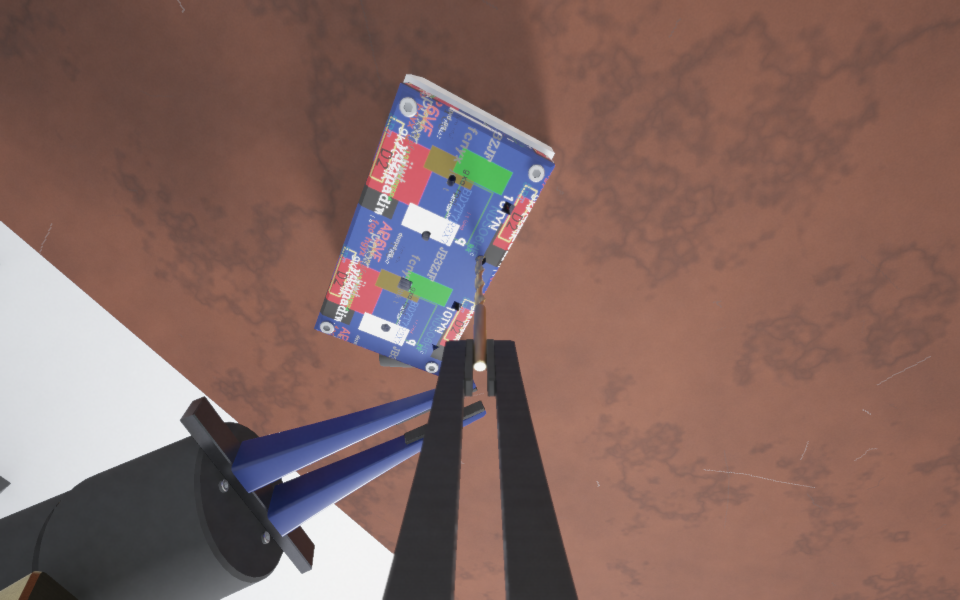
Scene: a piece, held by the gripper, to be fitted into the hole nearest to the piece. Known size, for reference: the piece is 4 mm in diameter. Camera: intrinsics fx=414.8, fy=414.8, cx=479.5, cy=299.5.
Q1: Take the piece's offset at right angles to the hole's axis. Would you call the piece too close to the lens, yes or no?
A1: Yes
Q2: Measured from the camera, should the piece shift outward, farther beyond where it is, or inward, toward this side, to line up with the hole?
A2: Outward
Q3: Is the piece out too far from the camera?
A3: No
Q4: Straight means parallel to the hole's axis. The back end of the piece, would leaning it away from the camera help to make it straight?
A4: No
